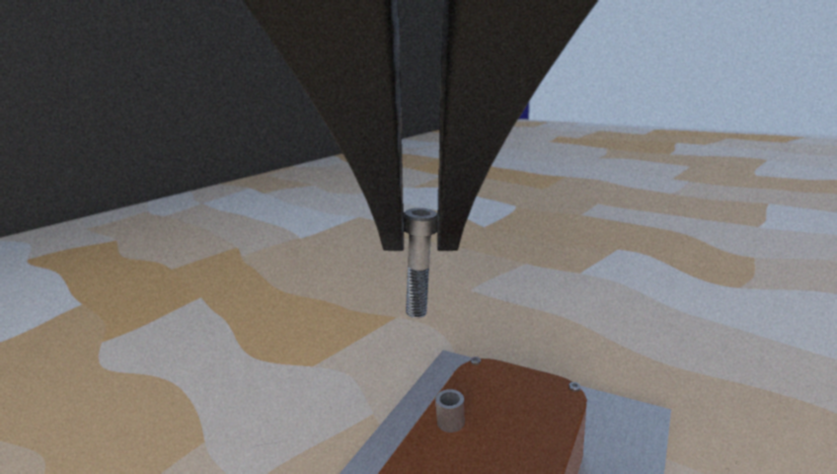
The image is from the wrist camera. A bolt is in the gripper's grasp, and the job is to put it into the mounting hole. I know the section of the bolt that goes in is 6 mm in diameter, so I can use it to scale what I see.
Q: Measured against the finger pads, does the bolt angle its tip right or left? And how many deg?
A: 3 degrees left

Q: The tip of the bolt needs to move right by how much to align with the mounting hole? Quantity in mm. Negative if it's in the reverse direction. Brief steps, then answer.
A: Tip at (416, 313), mounting hole at (449, 398)
Gap along the axis ≈ 37.0 mm
Pushed straight in, it lands at (424, 419)
Its miss has a component of 26.2 px left
Scale that way ≈ 3.2 px/mm
Offset = 26.2 / 3.2 = 8.2 mm
So: 8.2

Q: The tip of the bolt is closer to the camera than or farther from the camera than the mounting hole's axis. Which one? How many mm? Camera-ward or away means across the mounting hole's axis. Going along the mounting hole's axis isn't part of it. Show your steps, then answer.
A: Tip at (416, 313), mounting hole at (449, 398)
Gap along the axis ≈ 37.0 mm
Pushed straight in, it lands at (424, 419)
Its miss has a component of 18.9 px closer to the camera
Scale that way ≈ 2.22 px/mm
Offset = 18.9 / 2.22 = 8.5 mm
So: 8.5 mm closer

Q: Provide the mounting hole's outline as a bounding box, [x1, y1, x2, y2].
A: [439, 392, 459, 405]

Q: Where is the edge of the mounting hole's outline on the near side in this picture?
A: (450, 405)

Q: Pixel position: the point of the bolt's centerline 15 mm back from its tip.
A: (418, 264)

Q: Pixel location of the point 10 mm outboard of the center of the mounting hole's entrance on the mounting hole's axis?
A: (448, 373)

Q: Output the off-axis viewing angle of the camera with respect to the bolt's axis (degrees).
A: 59

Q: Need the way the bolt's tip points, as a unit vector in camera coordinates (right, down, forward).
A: [-0.04, 0.93, 0.38]
